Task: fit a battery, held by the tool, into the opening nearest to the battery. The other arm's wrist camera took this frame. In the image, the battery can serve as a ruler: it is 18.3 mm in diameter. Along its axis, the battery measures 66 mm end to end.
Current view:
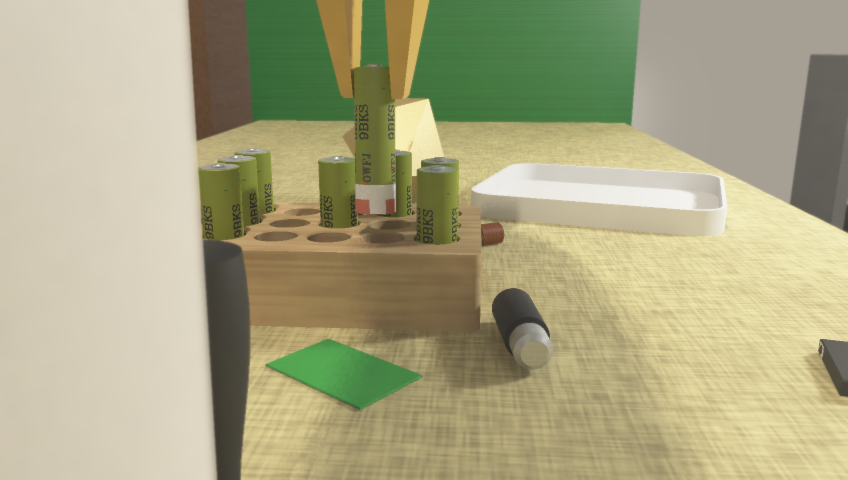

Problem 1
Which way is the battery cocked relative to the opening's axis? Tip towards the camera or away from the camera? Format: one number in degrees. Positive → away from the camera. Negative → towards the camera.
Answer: -7

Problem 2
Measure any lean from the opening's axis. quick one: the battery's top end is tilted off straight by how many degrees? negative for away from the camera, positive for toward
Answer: -7°

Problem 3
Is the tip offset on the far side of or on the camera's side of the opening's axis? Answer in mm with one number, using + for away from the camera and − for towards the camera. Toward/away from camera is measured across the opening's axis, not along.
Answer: 5.2

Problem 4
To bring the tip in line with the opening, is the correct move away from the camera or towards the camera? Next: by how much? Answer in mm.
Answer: towards, 5.2 mm
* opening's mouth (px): x=382, y=237
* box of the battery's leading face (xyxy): [355, 210, 395, 214]
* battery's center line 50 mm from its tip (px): x=374, y=101
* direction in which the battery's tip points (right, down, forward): [0.00, 0.99, 0.14]
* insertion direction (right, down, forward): [0.00, 0.97, 0.25]
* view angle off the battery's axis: 84 degrees
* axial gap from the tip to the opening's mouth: 10.4 mm
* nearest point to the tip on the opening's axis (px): x=382, y=215
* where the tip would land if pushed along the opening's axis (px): x=376, y=234
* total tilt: 7 degrees
